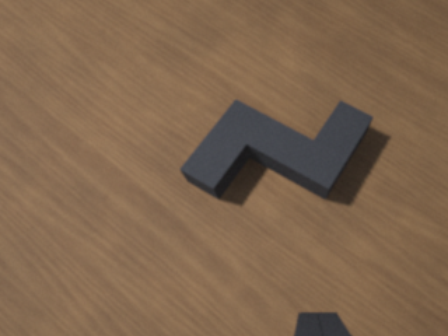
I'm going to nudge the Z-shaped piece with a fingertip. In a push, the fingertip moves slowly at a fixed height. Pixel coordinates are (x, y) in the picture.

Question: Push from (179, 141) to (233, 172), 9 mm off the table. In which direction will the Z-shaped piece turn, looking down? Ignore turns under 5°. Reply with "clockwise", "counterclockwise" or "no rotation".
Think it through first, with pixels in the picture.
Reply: In the picture, it goes mostly right.
The center of mass is at (280, 149).
The push's line passes below the center of mass.
Pushing right, below the center of mass, turns it counterclockwise.
Answer: counterclockwise
